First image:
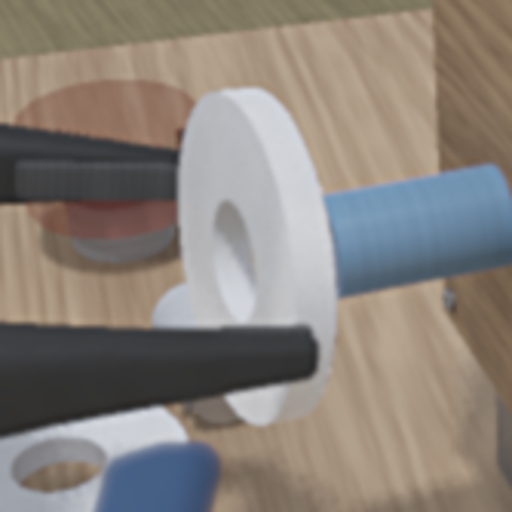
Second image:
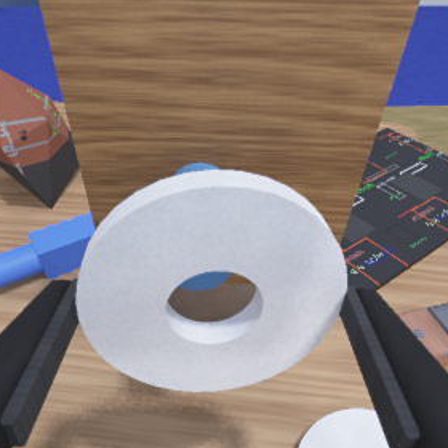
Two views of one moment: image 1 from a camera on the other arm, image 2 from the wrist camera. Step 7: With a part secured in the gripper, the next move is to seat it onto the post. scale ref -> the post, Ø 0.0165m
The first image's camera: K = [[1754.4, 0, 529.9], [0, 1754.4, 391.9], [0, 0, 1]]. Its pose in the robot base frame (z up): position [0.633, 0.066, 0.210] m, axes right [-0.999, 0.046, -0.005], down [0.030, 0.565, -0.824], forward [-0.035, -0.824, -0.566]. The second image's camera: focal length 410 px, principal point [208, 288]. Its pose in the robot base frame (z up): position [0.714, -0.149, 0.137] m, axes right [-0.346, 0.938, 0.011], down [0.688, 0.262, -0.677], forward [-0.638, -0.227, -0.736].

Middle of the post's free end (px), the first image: [326, 248]
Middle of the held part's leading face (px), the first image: [272, 255]
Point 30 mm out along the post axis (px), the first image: [134, 284]
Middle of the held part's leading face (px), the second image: [211, 289]
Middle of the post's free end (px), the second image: [195, 265]
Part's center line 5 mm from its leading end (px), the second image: [213, 306]
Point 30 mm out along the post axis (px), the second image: [186, 388]
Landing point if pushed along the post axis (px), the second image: [212, 256]
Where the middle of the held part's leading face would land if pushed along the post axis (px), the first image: [332, 244]
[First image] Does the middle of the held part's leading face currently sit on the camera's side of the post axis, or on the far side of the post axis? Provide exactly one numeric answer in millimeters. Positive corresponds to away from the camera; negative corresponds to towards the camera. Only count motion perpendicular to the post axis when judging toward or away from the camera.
-5
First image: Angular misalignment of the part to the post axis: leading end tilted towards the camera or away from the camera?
Away
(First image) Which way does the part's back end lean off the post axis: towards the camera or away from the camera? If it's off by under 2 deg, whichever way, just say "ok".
Towards
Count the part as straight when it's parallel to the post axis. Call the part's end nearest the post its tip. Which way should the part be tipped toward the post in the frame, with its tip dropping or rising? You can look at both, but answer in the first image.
rising
